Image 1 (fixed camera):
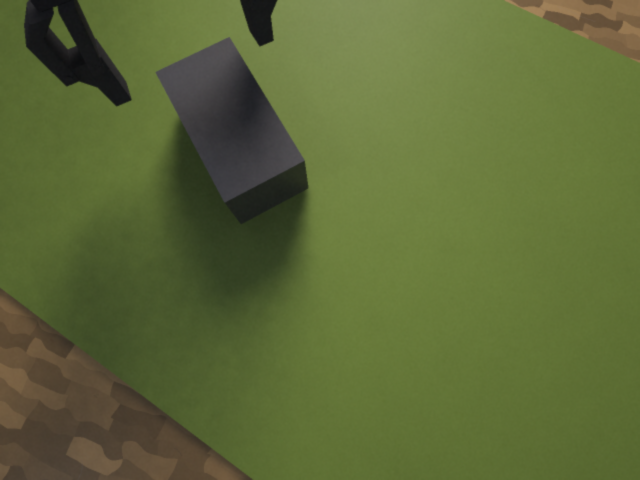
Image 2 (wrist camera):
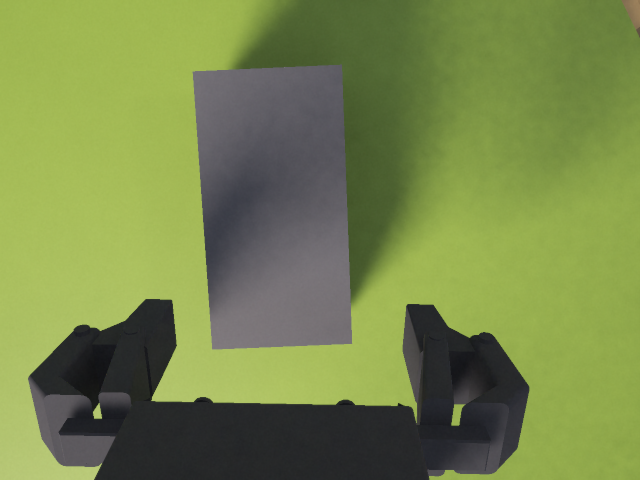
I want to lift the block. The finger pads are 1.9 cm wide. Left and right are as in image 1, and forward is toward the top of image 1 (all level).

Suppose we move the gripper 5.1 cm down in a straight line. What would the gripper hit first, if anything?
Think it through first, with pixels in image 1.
Path of the gripper's tip: (192, 64) to (216, 112)
Height above the table: 4.2 cm to -0.9 cm
After 4.1 cm, a finger hits the table at (143, 123).
Answer: The table
